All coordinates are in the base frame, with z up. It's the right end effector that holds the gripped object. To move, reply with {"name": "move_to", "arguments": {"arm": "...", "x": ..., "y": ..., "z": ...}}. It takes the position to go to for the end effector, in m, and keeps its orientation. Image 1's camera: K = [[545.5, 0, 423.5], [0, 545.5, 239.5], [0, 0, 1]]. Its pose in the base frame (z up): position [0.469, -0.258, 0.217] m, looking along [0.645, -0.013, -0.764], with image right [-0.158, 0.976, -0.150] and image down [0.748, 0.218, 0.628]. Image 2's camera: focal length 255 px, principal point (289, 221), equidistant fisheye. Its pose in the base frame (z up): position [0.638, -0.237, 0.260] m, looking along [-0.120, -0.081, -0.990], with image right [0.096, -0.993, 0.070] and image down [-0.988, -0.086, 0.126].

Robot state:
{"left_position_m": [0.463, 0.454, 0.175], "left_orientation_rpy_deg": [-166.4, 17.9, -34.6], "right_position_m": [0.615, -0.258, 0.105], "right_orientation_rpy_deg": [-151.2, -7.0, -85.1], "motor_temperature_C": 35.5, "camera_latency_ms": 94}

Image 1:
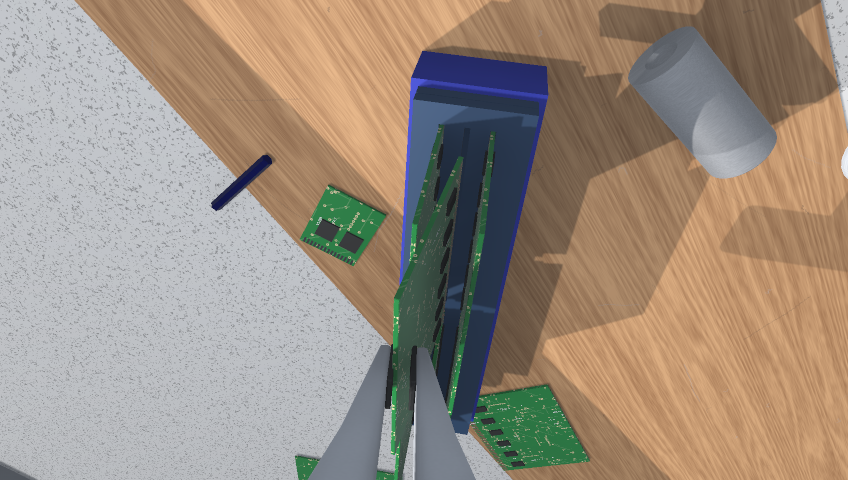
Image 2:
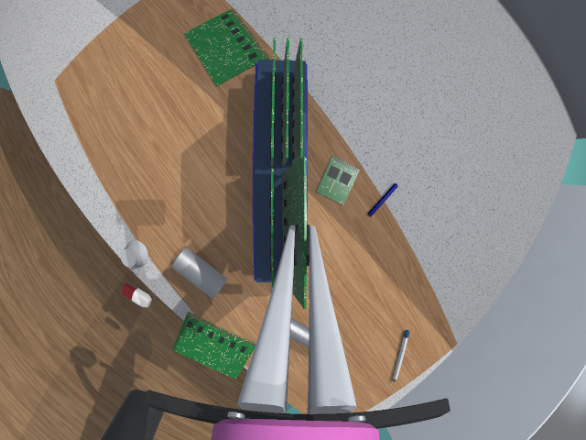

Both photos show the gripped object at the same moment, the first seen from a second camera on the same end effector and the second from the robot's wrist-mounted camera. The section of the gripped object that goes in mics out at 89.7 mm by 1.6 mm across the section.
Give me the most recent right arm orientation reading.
[-151.2, -7.0, -85.1]

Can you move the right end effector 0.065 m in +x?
{"name": "move_to", "arguments": {"arm": "right", "x": 0.680, "y": -0.258, "z": 0.105}}
